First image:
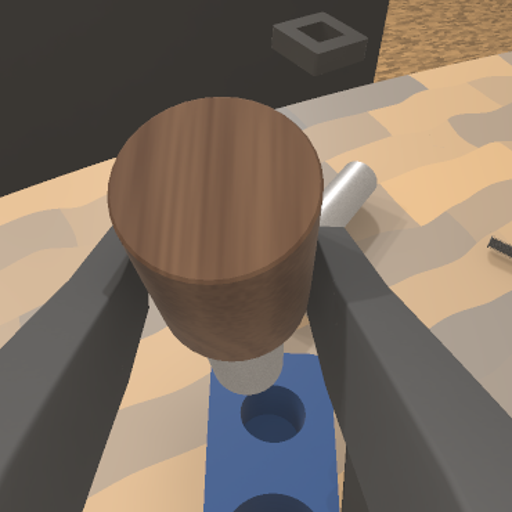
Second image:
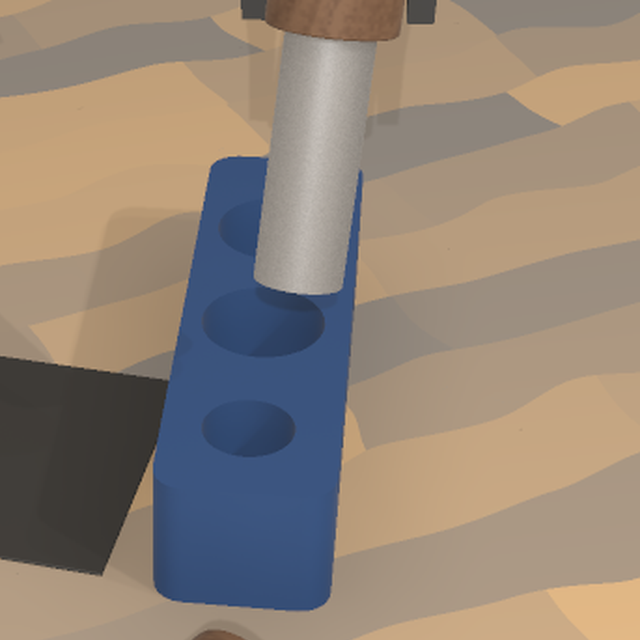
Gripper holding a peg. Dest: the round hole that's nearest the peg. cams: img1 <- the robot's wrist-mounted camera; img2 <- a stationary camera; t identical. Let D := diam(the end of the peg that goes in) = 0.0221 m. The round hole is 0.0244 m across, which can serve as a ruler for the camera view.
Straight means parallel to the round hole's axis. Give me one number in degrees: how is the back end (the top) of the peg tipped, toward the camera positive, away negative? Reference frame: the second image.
-18°
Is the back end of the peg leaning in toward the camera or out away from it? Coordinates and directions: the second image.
away
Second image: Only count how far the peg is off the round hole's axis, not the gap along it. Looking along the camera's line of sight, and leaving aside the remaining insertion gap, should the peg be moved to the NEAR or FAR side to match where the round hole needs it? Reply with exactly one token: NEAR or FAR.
NEAR
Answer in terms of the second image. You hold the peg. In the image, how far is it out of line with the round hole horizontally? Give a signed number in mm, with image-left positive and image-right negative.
-11.1 mm
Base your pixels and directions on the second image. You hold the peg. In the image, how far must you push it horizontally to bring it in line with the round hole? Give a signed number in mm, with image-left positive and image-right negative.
+11.1 mm
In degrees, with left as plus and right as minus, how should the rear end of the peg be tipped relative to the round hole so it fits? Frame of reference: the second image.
+5°
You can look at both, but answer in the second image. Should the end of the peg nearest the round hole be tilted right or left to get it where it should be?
right
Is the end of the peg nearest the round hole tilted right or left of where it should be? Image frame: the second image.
left
